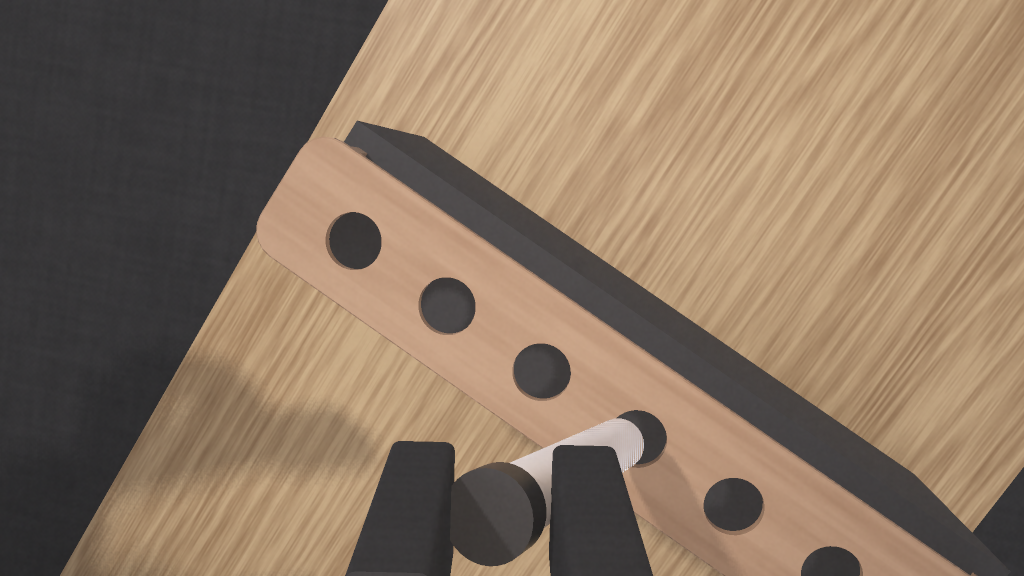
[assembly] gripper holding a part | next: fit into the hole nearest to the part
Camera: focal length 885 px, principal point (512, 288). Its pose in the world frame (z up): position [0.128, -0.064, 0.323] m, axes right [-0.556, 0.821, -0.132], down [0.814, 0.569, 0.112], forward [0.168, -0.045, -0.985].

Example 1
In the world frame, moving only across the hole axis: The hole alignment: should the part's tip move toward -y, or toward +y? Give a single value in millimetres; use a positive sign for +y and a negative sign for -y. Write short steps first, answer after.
Move to the right ≈ 3.9 mm, along [-0.57, 0.82, 0.00]
Move away from the viewer ≈ 3.0 mm, along [0.82, 0.57, 0.00]
y: 3.9 × 0.82 + 3.0 × 0.57 = 4.9 mm
Final answer: +4.9

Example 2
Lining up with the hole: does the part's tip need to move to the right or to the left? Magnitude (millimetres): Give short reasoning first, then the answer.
Tip at (619, 443), hole at (637, 439)
Gap along the axis ≈ 14.3 mm
Pushed straight in, it lands at (620, 426)
Its miss has a component of 16.5 px to the left
Scale that way ≈ 4.26 px/mm
Offset = 16.5 / 4.26 = 3.9 mm
Final answer: Right, 3.9 mm

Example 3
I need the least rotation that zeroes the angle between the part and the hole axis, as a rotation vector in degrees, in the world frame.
[-15, 0, 0]

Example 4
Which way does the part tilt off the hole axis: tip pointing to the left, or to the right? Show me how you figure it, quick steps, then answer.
Tip at (619, 443)
50 mm back along its center line: (551, 481)
If it were straight, that would be at (616, 529)
The difference has a component of 65.8 px to the left
At about 6.01 px/mm, that's 65.8 / 6.01 = 10.9 mm
Its back end leans asin(10.9 / 50) = 13° that way, so its tip points to the right
Final answer: Right

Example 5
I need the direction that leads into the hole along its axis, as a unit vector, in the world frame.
[0.00, 0.00, -1.00]

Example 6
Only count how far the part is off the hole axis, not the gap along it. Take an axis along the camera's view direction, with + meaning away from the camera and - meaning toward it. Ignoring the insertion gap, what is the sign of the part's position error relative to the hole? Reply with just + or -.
-

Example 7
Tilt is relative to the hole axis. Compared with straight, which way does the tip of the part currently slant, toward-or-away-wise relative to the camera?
Away from the camera

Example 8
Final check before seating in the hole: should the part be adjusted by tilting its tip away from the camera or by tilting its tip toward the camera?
It should be adjusted by tilting its tip 8° toward the camera.

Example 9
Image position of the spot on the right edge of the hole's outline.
(667, 440)

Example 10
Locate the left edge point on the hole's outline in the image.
(607, 438)

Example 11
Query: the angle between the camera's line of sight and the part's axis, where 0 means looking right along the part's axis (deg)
15 deg

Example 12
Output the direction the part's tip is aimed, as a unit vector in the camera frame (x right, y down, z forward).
[0.35, 0.04, 0.94]

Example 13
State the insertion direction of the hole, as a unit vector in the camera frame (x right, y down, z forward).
[0.13, -0.11, 0.98]
